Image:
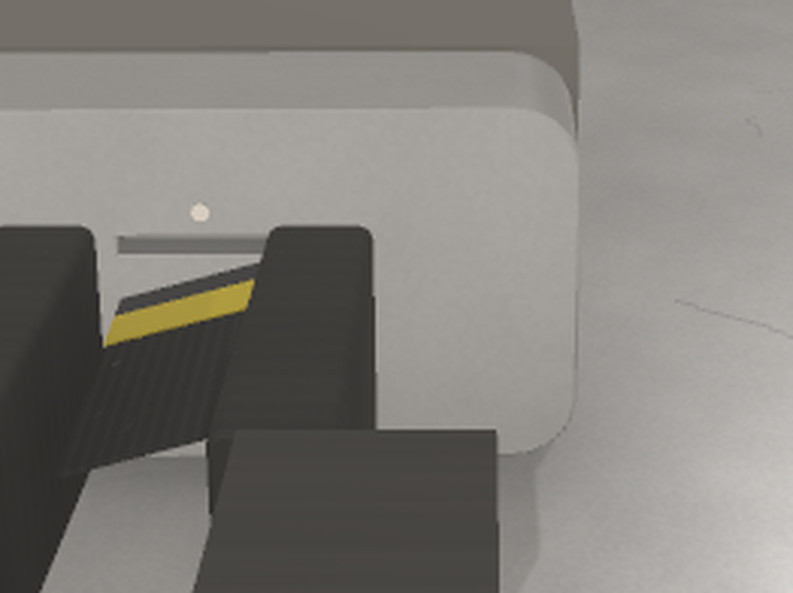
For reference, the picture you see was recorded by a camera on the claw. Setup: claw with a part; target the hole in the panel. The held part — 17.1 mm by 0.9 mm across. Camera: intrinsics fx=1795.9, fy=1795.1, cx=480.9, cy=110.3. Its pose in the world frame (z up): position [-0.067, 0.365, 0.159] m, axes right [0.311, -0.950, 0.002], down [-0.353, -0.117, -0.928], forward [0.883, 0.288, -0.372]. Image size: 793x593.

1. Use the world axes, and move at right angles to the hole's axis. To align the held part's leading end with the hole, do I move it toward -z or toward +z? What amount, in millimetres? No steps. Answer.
-z, 9 mm
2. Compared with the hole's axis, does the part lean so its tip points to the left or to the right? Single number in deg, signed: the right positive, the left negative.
0
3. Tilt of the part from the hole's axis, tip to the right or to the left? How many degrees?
0 deg
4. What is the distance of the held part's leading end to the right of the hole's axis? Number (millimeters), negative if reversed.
2
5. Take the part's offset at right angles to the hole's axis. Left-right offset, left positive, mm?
-2 mm
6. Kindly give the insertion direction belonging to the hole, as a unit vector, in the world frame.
[0.95, 0.33, 0.00]
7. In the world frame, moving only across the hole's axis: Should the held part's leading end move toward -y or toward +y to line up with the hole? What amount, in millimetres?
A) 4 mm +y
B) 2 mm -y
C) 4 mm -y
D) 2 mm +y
A
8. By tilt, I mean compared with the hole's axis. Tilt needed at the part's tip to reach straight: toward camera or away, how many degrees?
Toward, 4°
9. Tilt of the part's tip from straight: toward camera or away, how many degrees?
Away, 4°
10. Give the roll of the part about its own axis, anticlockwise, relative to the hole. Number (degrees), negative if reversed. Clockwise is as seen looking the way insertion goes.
15
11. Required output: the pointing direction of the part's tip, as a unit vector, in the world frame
[0.94, 0.34, -0.07]
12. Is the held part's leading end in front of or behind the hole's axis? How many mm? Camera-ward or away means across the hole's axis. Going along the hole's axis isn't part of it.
In front, 9 mm
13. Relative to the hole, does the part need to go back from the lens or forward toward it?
Back from the lens, 9 mm.
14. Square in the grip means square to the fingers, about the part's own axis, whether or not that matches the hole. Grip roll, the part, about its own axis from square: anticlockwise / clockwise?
Anticlockwise
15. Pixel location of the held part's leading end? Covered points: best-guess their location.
(210, 279)
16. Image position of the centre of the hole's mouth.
(202, 246)
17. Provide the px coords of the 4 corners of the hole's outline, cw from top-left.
(116, 237), (287, 236), (288, 254), (118, 255)
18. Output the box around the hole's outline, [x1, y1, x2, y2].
[116, 236, 288, 255]
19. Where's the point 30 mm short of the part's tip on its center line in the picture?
(168, 433)
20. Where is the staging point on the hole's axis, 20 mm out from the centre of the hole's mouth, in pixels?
(176, 336)
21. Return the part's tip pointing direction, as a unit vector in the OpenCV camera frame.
[-0.04, -0.31, 0.95]
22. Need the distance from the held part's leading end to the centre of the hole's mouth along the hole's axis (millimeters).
25 mm
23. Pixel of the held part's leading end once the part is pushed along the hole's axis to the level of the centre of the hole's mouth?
(239, 173)
